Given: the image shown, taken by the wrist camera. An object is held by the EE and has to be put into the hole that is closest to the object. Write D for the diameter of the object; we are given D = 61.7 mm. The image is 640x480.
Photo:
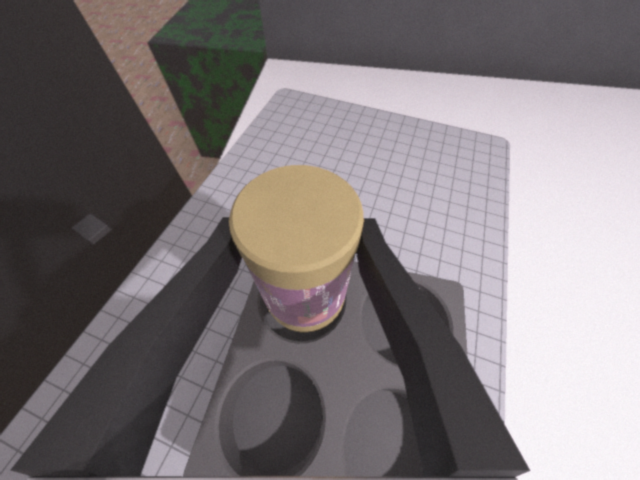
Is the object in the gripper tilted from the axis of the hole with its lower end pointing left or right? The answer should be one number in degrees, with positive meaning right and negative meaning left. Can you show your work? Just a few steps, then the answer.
Lower end at (305, 291)
50 mm back along its center line: (302, 263)
If it were straight, that would be at (302, 264)
The difference has a component of 0.2 px right
At about 1.6 px/mm, that's 0.2 / 1.6 = 0.1 mm
Its top leans asin(0.1 / 50) = 0° that way
So: 0
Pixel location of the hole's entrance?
(302, 296)
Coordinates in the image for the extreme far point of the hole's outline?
(297, 259)
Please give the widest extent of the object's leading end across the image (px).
73 px
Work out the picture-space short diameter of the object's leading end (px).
69 px
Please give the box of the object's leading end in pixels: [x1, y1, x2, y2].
[268, 259, 342, 329]
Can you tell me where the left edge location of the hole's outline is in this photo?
(259, 303)
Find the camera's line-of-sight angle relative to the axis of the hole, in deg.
19°
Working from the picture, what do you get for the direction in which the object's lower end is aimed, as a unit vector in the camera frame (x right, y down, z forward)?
[-0.01, 0.53, 0.85]
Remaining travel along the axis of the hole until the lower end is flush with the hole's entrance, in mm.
12.3 mm
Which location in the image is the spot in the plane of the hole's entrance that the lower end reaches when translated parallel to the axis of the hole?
(306, 297)
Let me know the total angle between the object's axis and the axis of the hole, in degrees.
1°
